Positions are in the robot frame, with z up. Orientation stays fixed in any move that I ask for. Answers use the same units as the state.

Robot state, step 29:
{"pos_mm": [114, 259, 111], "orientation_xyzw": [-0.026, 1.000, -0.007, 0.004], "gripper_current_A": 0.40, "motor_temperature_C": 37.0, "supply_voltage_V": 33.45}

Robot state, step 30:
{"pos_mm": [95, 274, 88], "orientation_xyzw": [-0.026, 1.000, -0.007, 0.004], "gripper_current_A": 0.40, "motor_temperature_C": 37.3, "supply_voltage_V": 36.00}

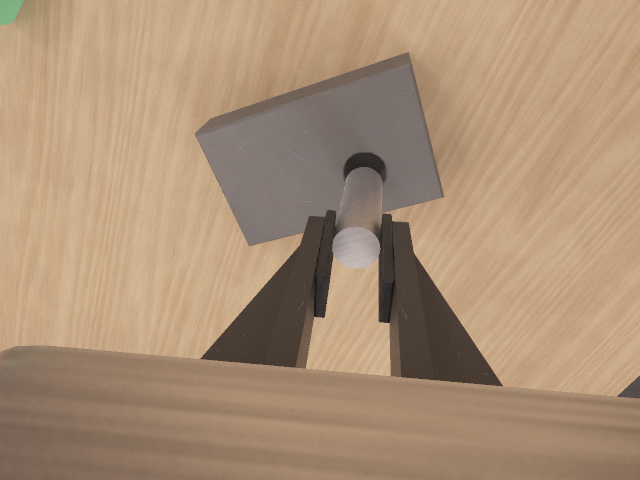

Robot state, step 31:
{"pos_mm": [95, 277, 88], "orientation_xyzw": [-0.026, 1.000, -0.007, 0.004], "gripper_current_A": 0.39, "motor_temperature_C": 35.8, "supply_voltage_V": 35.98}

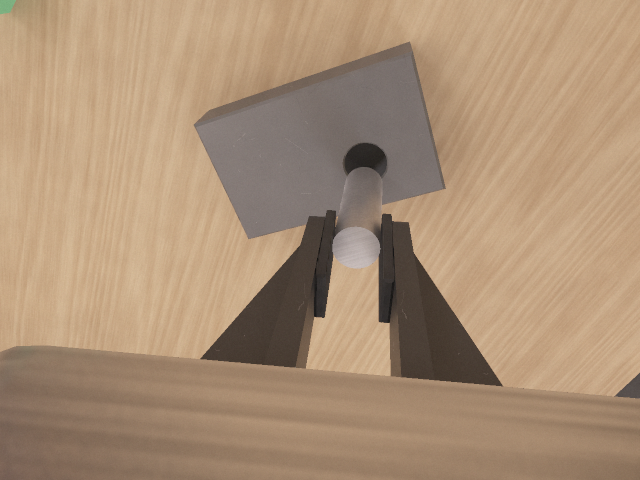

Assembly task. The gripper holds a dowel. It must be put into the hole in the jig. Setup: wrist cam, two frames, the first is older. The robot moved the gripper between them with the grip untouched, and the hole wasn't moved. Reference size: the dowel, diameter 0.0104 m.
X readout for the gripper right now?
95
